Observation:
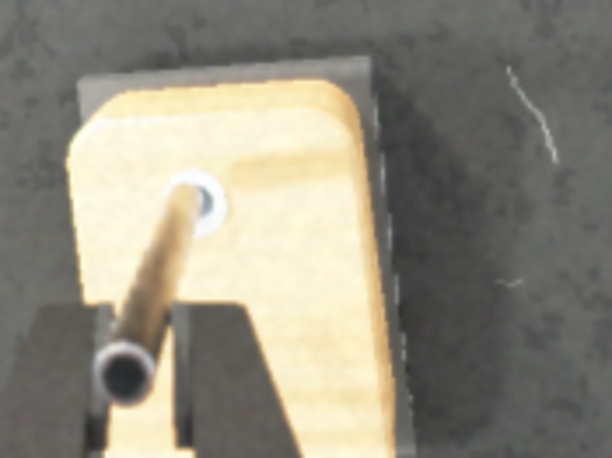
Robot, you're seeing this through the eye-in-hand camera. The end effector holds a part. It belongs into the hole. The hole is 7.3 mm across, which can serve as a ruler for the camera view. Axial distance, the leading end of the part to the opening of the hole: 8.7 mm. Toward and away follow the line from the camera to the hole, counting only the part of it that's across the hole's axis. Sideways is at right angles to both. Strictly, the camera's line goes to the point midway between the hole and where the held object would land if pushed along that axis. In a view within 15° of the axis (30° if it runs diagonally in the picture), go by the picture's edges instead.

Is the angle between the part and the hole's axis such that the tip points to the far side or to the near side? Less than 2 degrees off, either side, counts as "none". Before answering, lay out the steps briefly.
If it were straight, the part would be seen about 22° from end-on
It's seen about 13° from end-on
Its tail end leans 22 - 13 = 9° to the near side, so its tip points to the far side
So: Far side
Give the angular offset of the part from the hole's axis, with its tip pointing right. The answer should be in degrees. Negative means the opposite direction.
-2
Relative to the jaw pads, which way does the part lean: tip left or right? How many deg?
Right, 5 degrees
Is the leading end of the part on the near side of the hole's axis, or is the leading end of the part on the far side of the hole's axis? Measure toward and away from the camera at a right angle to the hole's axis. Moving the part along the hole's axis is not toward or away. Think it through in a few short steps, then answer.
Tip at (184, 200), hole at (194, 204)
Gap along the axis ≈ 8.7 mm
Pushed straight in, it lands at (193, 183)
Its miss has a component of 17.2 px to the near side
Scale that way ≈ 5.51 px/mm
Offset = 17.2 / 5.51 = 3.1 mm
So: Near side
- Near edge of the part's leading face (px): (193, 183)
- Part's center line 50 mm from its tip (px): (153, 291)
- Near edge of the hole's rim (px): (203, 186)
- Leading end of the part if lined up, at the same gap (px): (185, 221)
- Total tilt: 9 degrees
